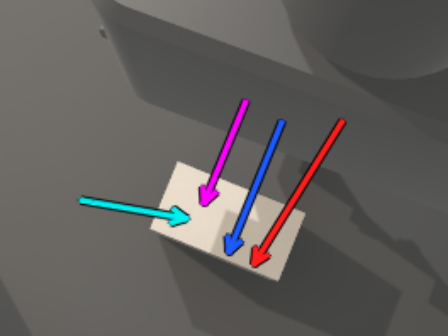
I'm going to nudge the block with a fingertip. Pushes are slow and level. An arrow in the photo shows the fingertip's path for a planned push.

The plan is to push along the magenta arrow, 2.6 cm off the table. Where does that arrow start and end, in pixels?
From (245, 101) to (204, 202)

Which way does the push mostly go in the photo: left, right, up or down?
down

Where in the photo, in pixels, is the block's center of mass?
(226, 224)

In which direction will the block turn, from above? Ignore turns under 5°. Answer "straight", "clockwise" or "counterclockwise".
counterclockwise
